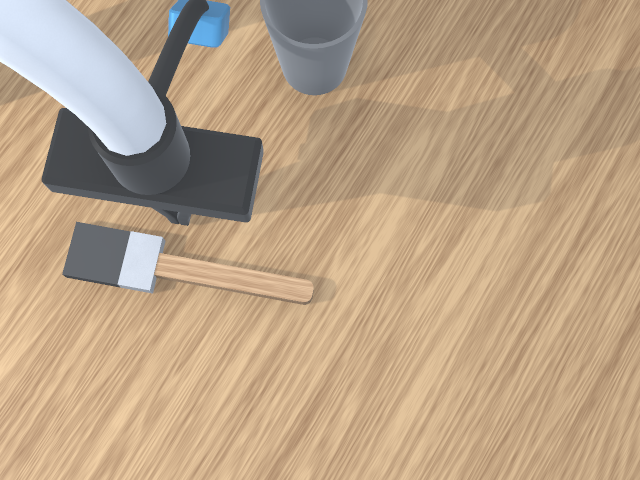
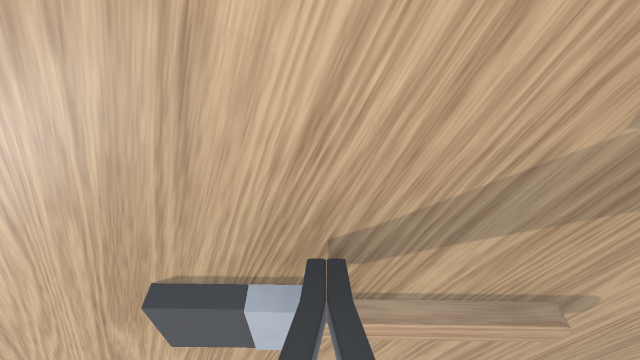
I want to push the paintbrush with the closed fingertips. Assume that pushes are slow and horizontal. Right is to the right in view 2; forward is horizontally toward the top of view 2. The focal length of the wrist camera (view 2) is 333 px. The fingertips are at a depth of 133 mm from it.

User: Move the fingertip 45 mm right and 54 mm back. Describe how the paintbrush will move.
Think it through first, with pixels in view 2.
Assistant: The push goes from (326, 271) to (413, 329).
In view 2, it goes mostly right.
The center of mass is at (319, 319).
The push's line passes above the center of mass.
Pushing right, above the center of mass, turns it clockwise.
Answer: It slides, and turns clockwise by about 15° (seen from above).

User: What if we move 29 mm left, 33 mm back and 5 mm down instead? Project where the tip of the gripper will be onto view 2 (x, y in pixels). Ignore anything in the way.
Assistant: (264, 297)

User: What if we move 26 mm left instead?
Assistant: (262, 270)

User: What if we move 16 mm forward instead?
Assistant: (326, 248)
